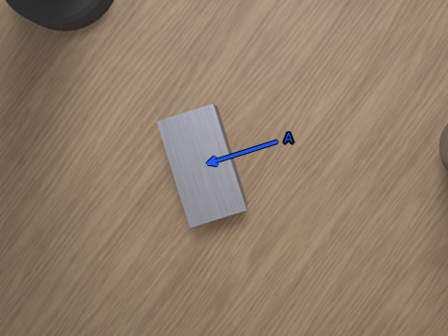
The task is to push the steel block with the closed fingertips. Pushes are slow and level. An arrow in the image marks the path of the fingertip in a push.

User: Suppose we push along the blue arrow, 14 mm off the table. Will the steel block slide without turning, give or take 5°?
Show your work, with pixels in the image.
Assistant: The push goes from (276, 141) to (208, 163).
In the image, it goes mostly left.
The center of mass is at (204, 164).
The push's line passes through the center of mass.
Pushing left, through the center of mass, slides it with almost no turn.
Answer: Yes.
